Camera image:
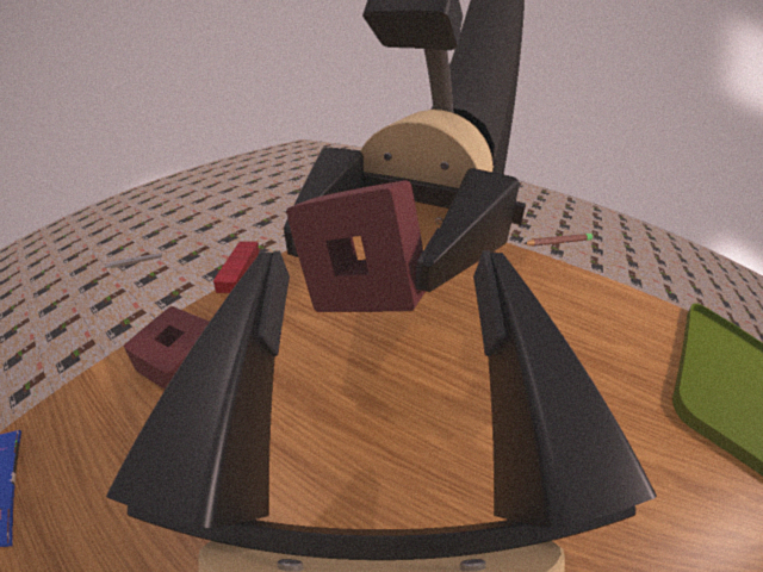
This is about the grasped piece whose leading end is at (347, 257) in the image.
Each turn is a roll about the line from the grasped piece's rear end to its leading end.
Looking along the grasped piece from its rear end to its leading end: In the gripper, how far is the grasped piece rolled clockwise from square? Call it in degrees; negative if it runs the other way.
19
